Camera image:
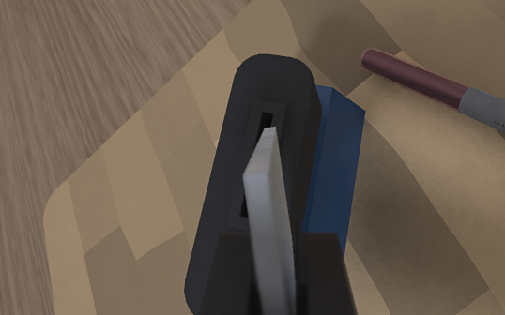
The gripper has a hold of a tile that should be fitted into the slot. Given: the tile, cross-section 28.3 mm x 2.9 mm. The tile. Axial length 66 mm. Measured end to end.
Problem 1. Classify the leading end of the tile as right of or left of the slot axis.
right
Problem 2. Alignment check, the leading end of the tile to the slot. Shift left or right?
left
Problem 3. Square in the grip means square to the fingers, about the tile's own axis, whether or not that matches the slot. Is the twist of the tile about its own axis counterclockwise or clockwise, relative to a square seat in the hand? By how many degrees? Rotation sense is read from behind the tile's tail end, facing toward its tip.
8 degrees counterclockwise
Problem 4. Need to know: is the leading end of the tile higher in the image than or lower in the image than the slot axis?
lower
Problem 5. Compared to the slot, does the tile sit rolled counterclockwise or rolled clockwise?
counterclockwise
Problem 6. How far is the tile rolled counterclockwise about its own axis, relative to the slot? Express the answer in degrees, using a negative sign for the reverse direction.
+19
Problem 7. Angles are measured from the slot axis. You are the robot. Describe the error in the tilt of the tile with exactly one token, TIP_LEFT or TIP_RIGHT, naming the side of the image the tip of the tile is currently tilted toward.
TIP_LEFT
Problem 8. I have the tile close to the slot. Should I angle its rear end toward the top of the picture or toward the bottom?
Top
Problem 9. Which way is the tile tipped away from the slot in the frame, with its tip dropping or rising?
rising
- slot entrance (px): [257, 163]
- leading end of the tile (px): [278, 182]
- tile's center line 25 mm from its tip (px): [277, 207]
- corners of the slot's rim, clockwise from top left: [262, 111], [273, 113], [251, 218], [239, 215]
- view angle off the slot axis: 14 degrees
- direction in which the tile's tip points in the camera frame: [0.00, 0.06, 1.00]
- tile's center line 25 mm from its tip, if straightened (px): [258, 171]
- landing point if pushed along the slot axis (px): [282, 184]
